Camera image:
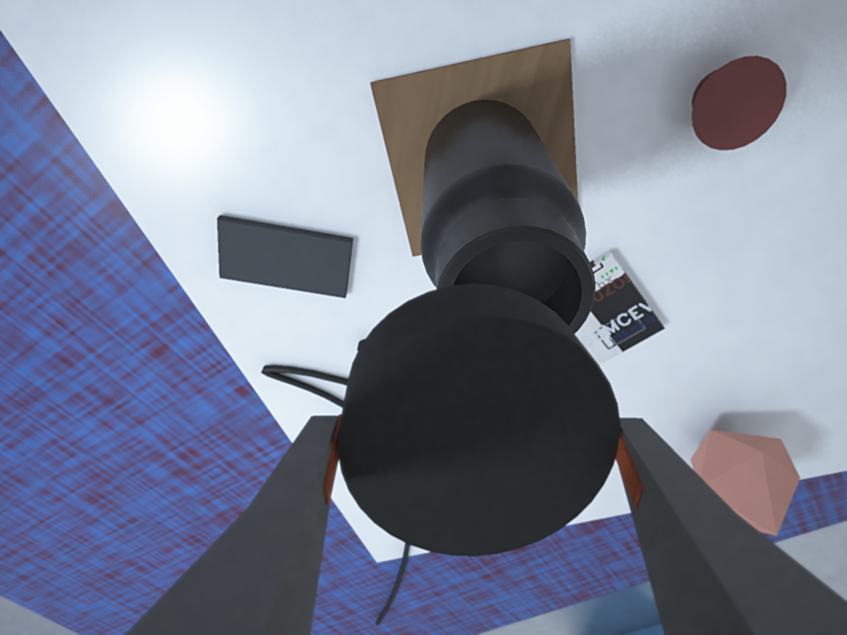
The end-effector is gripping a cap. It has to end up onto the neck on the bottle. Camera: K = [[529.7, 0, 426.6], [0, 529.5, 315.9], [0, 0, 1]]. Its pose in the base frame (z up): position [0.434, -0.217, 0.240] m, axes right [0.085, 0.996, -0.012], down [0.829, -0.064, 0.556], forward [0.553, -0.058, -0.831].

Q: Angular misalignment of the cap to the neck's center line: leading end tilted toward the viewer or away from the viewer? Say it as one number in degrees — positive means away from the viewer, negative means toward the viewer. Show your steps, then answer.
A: If it were straight, the cap would be seen about 43° from end-on
It's seen about 31° from end-on
Its back end leans 43 - 31 = 12° toward the viewer, so its leading end points away from the viewer
Final answer: 12
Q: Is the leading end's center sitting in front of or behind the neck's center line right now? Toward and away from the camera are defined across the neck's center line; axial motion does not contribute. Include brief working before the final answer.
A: Leading end at (468, 398), neck at (515, 300)
Gap along the axis ≈ 43.7 mm
Pushed straight on, it lands at (459, 282)
Its miss has a component of 26.9 px toward the viewer
Scale that way ≈ 3.27 px/mm
Offset = 26.9 / 3.27 = 8.2 mm
Final answer: in front
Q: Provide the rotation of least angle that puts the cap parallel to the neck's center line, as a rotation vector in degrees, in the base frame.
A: [5, 12, 0]
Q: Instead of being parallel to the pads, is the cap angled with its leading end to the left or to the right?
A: left
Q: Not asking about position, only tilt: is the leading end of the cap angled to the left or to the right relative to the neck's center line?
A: left
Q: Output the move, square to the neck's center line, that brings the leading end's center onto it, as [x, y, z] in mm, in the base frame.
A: [6.7, 14.4, 0.0]
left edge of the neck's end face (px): (440, 312)
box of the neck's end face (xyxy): [439, 230, 592, 360]
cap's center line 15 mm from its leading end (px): (479, 445)
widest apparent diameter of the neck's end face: 154 px
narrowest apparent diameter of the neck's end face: 128 px
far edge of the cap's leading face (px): (488, 492)
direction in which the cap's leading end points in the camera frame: [-0.05, -0.37, 0.93]
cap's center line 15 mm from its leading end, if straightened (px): (473, 460)
